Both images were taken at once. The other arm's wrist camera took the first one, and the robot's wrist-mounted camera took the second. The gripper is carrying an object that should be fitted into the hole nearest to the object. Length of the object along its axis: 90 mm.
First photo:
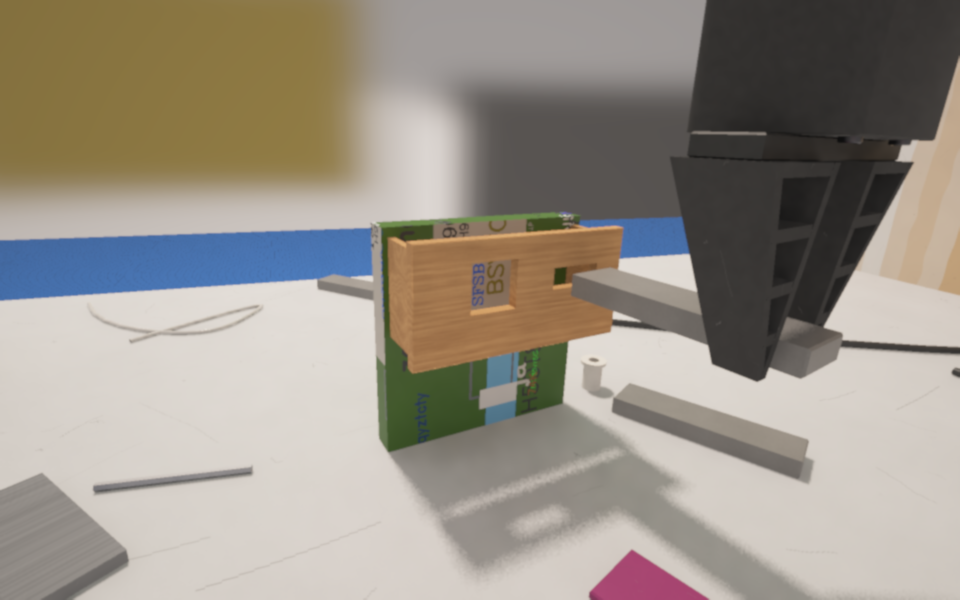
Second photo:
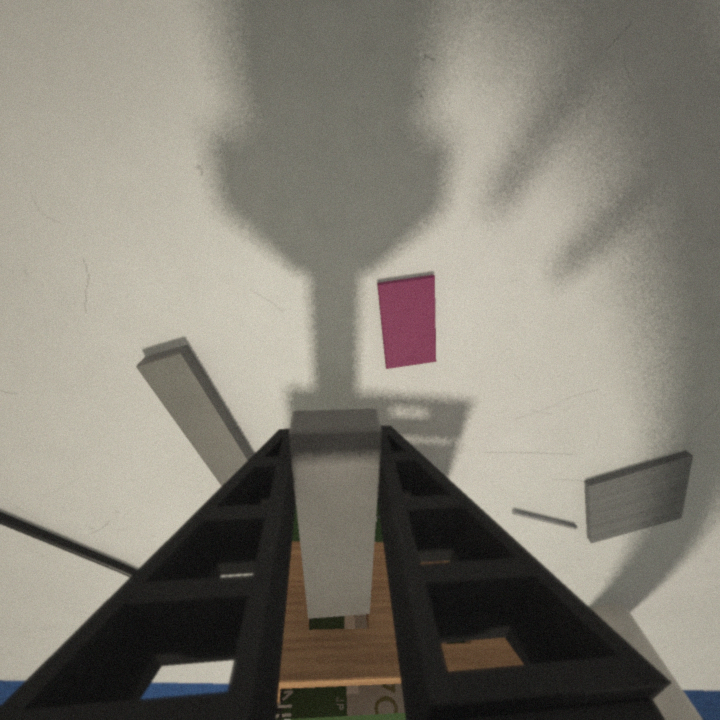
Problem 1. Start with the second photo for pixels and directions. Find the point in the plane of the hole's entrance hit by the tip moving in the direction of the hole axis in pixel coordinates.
(336, 614)
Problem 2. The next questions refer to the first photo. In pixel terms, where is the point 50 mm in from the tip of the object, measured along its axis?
(697, 315)
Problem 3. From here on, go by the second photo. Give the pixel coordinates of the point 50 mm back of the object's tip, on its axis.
(337, 519)
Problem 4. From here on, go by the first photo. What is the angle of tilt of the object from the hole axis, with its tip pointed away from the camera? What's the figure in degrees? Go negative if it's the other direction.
-6.1
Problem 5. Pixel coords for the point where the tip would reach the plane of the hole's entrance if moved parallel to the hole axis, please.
(577, 276)
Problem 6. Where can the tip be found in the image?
(589, 280)
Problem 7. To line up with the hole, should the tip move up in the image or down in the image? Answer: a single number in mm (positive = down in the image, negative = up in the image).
0.4
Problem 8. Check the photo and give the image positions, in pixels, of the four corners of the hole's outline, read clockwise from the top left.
(554, 268), (597, 263), (594, 284), (552, 290)
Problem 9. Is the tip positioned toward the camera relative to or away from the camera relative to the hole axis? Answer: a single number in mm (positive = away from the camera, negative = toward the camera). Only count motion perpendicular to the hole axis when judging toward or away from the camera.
0.9
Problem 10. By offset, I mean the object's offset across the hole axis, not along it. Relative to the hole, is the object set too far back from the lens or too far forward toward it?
Too far back from the lens, 0.9 mm.
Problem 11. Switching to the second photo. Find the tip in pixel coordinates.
(338, 603)
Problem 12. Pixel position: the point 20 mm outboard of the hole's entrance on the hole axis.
(344, 586)
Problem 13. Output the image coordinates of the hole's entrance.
(339, 614)
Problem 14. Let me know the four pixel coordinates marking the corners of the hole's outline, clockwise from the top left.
(310, 601), (367, 600), (369, 628), (308, 629)
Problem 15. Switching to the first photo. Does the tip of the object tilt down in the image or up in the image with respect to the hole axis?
Down
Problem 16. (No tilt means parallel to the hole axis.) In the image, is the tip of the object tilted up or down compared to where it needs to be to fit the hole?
down
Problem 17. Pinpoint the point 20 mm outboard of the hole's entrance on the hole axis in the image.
(607, 288)
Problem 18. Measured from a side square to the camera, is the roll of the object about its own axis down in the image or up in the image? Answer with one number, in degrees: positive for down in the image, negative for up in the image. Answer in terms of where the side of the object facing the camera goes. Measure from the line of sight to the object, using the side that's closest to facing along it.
19.7
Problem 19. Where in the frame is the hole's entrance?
(575, 276)
